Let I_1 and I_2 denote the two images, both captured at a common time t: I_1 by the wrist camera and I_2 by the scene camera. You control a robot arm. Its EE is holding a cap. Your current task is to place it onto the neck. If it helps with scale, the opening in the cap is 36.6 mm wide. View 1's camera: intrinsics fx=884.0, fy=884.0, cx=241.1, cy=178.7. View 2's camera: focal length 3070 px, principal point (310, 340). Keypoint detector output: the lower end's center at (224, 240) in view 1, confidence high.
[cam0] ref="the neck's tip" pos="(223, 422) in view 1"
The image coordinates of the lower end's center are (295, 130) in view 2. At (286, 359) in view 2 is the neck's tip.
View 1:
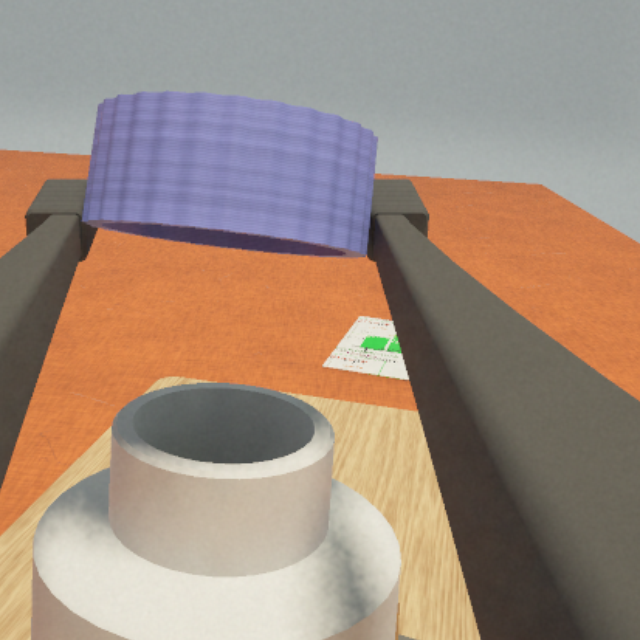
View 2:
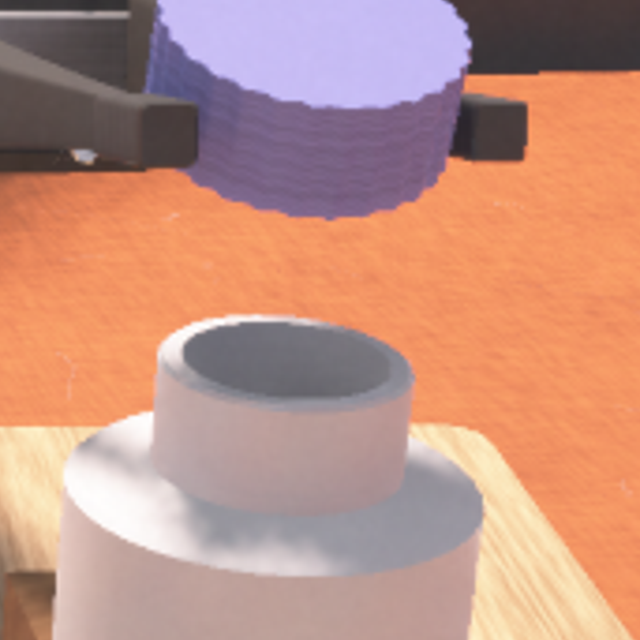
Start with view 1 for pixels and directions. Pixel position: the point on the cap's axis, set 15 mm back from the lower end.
(235, 142)
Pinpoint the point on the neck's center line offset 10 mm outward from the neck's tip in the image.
(226, 362)
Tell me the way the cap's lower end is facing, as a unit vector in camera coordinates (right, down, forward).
[-0.12, 0.98, -0.13]
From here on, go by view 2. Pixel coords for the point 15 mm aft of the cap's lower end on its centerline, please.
(312, 36)
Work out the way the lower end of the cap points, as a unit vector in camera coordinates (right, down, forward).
[-0.15, 0.80, 0.59]
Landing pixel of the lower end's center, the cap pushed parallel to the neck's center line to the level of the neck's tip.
(275, 342)
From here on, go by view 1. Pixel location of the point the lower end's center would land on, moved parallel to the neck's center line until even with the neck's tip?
(214, 437)
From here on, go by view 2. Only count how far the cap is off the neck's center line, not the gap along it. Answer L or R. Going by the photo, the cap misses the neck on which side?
L
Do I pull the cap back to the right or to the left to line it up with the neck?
right
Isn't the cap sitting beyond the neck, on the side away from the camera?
Yes
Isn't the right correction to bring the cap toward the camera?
Yes
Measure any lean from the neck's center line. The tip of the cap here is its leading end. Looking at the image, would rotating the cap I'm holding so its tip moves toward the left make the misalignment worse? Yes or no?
Yes
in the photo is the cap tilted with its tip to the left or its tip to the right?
left
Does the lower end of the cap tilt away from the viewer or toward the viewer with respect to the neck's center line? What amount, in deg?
away, 16 degrees
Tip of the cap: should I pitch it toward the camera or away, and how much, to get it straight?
Toward, 16°
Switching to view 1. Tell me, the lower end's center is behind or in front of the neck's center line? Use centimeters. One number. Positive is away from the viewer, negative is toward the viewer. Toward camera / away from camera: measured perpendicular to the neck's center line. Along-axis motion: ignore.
-0.6
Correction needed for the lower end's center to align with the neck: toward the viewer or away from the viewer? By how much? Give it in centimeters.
away, 0.6 cm
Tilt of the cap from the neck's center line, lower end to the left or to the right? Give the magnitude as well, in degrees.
left, 4 degrees
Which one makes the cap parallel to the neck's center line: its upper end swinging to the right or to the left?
left
